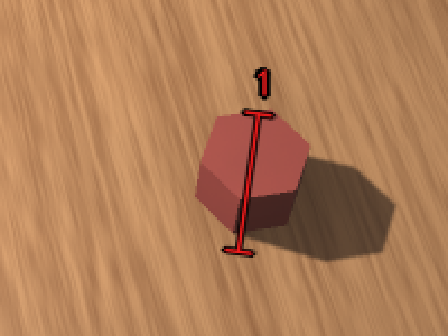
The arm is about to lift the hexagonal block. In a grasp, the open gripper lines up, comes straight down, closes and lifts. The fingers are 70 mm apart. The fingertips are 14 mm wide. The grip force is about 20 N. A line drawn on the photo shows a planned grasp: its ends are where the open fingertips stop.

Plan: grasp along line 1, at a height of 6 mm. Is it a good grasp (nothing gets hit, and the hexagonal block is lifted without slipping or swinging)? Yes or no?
Yes
